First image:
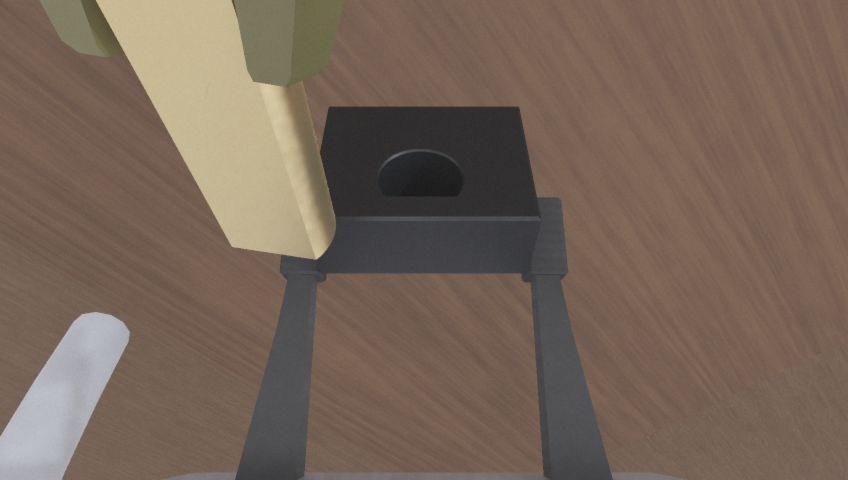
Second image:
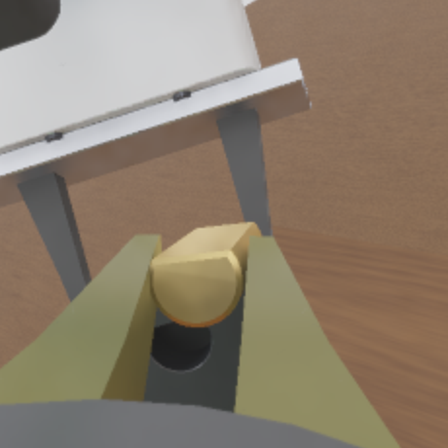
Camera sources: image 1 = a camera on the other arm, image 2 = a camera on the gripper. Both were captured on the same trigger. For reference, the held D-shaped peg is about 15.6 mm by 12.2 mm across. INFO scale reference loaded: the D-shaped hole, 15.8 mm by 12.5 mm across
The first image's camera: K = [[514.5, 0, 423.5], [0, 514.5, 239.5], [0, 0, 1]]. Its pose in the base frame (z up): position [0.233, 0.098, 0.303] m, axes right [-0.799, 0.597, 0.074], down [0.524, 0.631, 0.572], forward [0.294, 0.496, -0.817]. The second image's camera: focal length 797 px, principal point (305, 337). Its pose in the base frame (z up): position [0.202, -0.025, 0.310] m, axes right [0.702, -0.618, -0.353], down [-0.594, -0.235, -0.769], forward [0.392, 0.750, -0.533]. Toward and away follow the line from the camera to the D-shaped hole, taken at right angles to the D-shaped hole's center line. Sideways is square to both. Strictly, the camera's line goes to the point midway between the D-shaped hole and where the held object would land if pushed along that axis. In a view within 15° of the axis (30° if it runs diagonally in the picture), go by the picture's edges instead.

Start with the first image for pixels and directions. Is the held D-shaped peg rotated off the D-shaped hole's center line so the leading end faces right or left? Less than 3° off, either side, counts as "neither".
neither

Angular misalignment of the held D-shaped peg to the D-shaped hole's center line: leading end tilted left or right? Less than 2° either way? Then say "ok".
ok

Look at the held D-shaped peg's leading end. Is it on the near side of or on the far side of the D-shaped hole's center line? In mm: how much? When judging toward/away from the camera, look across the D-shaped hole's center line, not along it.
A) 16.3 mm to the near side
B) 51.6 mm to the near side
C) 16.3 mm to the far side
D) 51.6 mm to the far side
A

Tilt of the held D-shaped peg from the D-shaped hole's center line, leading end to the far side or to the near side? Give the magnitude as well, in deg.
Far side, 4.6°

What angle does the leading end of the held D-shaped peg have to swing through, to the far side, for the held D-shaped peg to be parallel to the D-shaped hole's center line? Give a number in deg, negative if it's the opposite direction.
-4.6

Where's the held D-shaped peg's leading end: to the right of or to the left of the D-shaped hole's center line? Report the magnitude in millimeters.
Left, 23.5 mm

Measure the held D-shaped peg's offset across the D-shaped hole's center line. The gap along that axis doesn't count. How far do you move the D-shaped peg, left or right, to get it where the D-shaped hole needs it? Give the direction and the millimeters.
23.5 mm right

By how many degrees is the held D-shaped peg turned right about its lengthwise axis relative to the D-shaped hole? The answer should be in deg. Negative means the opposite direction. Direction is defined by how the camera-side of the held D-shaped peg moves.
-10.2

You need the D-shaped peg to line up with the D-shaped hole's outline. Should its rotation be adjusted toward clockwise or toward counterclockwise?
It should be adjusted toward counterclockwise.
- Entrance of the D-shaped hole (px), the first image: (420, 177)
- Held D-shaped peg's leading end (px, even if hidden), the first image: (285, 232)
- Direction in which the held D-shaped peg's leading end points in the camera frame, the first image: [0.01, 0.57, 0.82]
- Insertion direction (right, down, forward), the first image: [0.00, 0.64, 0.77]
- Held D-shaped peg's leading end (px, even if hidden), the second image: (228, 244)
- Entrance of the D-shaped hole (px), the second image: (178, 340)
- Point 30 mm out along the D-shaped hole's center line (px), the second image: (156, 387)
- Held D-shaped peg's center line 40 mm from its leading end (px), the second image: (202, 273)
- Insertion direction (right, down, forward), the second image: [0.00, -0.32, 0.95]
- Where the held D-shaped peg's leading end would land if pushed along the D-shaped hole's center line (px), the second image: (231, 237)
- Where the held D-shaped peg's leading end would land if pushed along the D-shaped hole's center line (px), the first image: (295, 263)

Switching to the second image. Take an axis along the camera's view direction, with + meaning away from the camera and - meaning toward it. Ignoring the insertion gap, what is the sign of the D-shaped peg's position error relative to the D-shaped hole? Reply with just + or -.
-

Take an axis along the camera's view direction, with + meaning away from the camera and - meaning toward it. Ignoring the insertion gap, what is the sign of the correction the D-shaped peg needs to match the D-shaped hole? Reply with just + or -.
+
